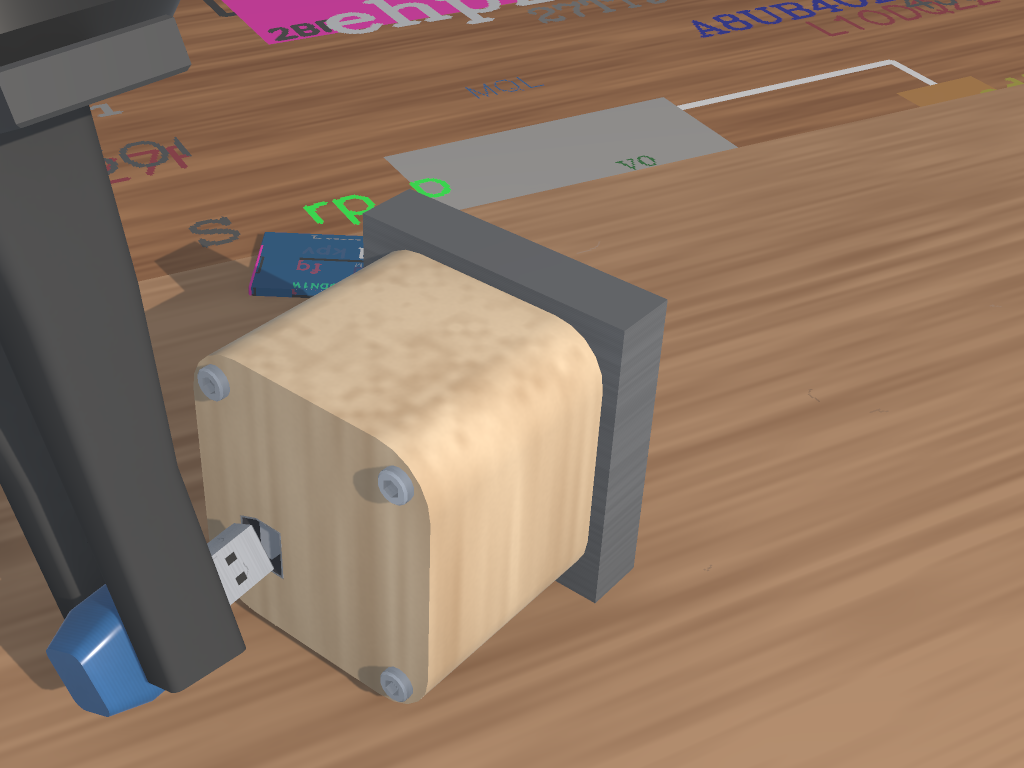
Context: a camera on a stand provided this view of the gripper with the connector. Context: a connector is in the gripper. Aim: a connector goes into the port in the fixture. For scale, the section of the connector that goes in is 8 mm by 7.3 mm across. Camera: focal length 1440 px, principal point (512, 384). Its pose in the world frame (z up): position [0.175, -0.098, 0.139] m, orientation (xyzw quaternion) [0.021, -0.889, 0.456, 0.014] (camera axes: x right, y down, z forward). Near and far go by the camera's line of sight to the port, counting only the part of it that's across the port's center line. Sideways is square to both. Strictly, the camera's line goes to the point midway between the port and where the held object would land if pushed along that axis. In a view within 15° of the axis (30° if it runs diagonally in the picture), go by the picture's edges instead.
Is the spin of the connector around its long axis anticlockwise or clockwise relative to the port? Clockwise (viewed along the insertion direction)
anticlockwise

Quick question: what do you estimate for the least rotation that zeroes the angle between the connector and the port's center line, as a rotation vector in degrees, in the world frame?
[4, -3, -1]

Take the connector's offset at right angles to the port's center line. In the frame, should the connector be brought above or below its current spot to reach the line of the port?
Below

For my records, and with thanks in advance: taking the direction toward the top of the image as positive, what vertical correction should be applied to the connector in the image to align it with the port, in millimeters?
-1.0 mm

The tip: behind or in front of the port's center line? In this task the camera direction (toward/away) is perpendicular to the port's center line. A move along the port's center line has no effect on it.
in front

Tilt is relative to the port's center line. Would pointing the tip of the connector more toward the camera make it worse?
Yes

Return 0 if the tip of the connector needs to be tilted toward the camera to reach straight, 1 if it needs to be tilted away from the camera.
1

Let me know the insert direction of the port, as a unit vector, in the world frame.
[-0.60, -0.80, 0.00]

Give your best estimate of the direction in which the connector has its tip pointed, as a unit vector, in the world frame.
[-0.58, -0.81, 0.08]

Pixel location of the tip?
(249, 544)

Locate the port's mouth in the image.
(261, 543)

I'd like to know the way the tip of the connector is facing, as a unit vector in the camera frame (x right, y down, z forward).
[0.60, -0.51, 0.62]

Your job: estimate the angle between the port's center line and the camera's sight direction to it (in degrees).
61

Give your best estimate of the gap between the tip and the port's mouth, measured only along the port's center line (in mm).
2.4

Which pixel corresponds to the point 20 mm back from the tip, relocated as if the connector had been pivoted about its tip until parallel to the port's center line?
(145, 616)

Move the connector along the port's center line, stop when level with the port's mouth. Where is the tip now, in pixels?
(260, 536)

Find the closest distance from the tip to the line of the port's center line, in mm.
1.4
